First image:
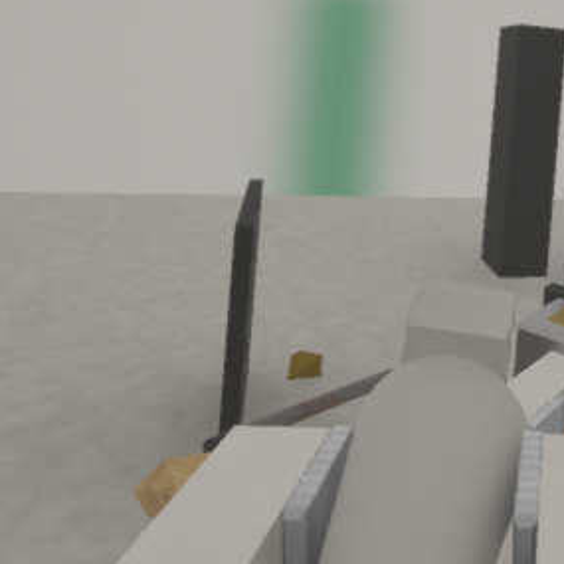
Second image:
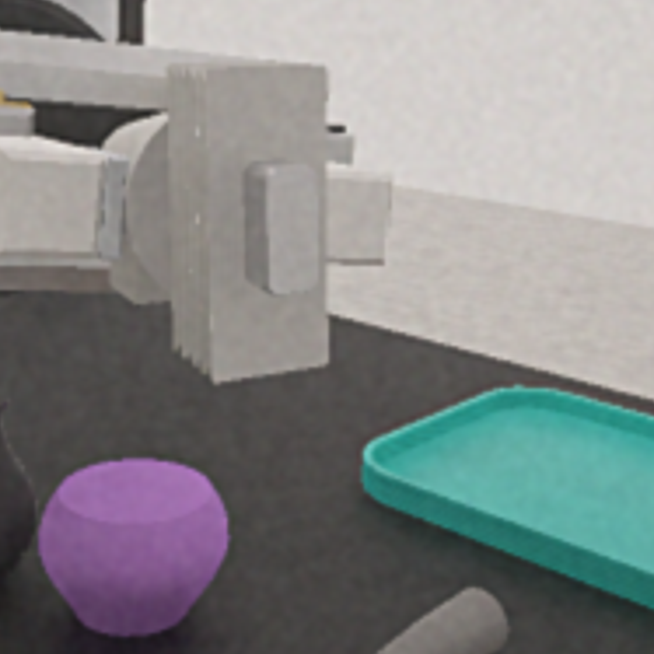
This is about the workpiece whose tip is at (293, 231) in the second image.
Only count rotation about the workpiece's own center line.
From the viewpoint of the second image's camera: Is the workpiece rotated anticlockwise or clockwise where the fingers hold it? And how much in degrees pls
anticlockwise, 7°
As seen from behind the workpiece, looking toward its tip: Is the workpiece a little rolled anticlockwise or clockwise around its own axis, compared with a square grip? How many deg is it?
clockwise, 7°
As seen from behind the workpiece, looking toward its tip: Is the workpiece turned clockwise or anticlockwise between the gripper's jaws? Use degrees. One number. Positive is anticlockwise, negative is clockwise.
-7
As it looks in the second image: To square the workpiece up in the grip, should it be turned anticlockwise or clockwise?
clockwise
